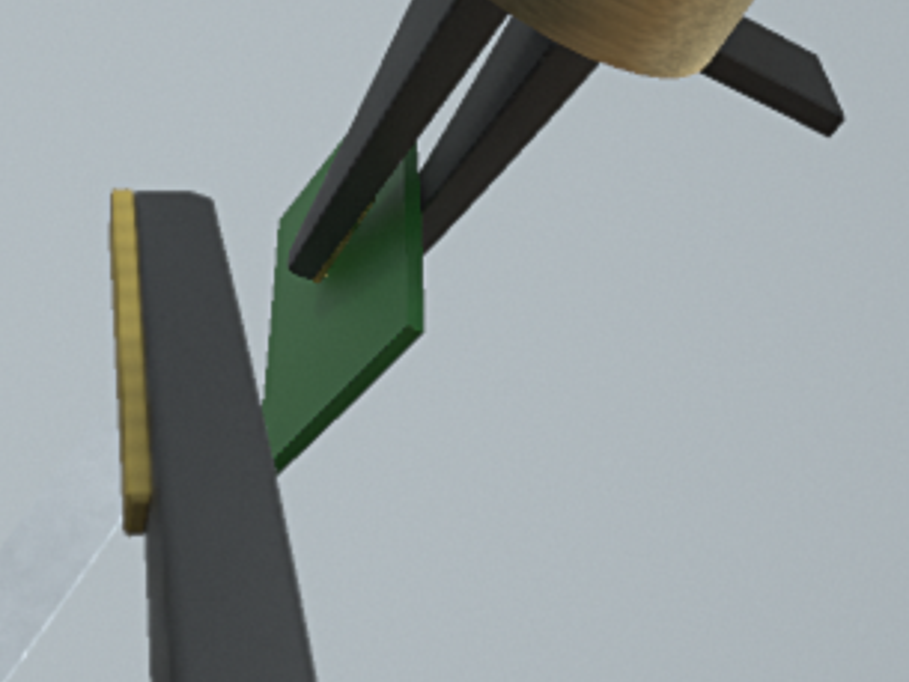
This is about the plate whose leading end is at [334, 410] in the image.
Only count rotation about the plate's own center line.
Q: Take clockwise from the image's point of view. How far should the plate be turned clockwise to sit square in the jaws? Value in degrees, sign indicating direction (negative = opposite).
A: -6

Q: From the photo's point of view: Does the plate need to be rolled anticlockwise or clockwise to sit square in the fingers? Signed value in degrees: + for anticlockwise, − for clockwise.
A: 6

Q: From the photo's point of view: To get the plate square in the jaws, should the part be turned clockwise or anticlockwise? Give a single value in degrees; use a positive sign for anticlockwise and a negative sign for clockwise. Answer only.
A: 6
